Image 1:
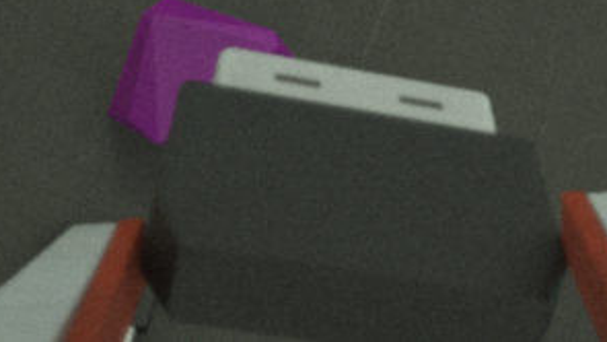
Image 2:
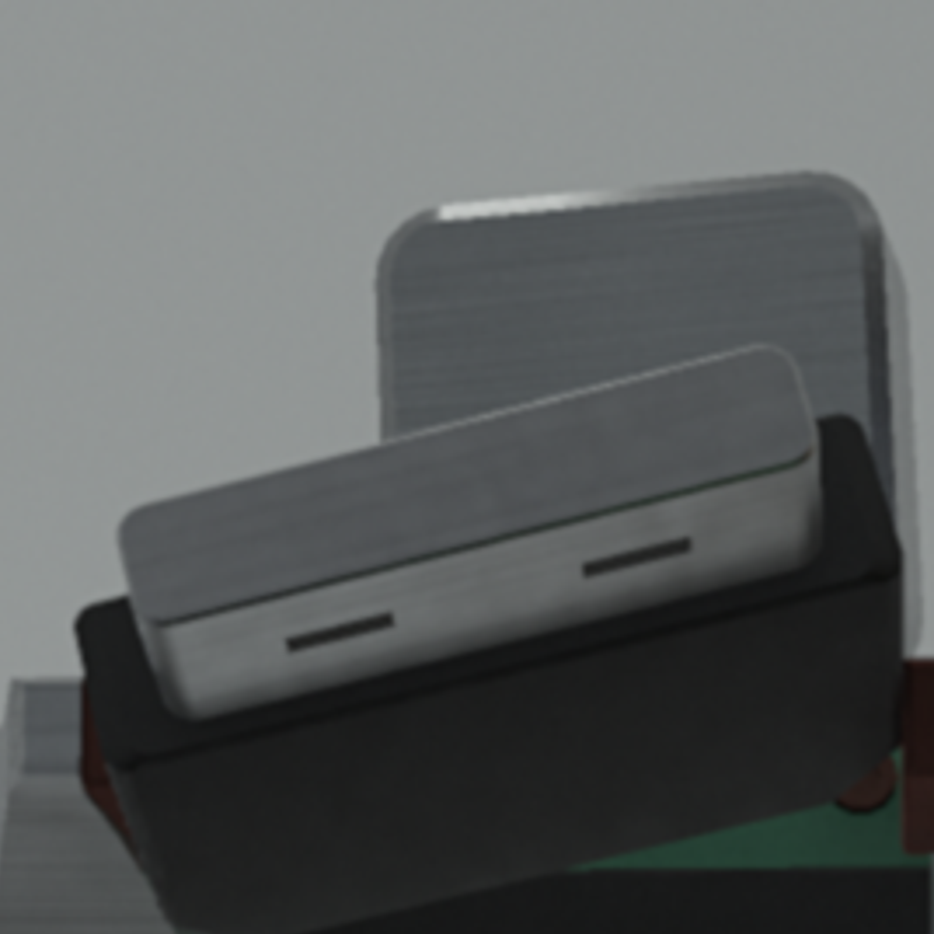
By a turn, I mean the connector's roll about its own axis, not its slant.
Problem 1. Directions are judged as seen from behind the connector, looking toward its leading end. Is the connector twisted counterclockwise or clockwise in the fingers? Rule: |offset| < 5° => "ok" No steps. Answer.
clockwise

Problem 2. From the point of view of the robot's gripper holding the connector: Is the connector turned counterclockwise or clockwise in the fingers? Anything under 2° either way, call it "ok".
clockwise
